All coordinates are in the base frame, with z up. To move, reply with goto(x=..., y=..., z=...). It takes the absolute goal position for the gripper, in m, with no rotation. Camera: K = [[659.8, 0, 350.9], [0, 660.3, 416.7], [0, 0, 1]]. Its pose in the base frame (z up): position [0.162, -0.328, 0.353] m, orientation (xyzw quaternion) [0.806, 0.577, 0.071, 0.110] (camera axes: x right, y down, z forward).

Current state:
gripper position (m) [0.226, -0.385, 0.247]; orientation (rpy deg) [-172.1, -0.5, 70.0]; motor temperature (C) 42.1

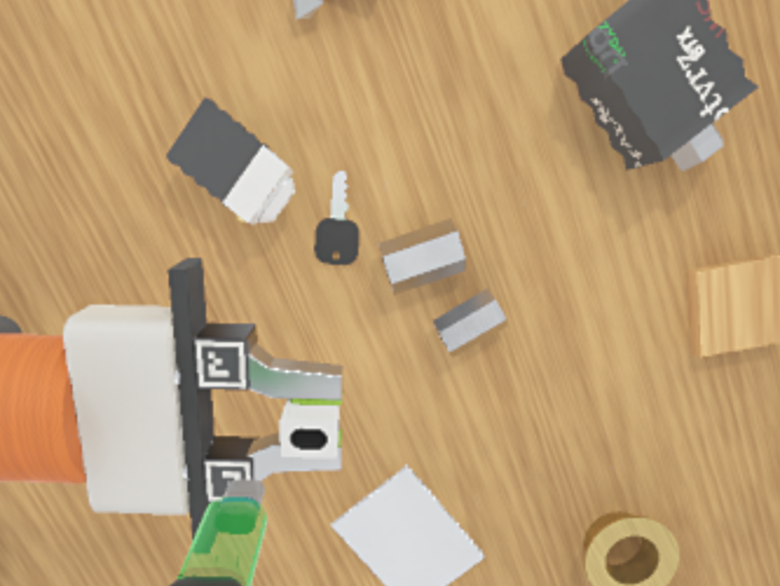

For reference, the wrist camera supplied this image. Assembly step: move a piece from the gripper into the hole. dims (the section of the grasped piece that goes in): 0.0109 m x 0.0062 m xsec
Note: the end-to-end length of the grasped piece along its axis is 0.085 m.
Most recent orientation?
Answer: [-172.1, -0.5, 70.0]
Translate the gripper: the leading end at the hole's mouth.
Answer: goto(x=0.223, y=-0.366, z=0.227)
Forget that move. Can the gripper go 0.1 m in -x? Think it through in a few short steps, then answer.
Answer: Now at [0.226, -0.385, 0.247]
Move by [-0.100, 0.000, 0.000]
x: 0.226 - 0.100 = 0.126
y: -0.385 + 0.000 = -0.385
z: 0.247 + 0.000 = 0.247
Answer: goto(x=0.126, y=-0.385, z=0.247)
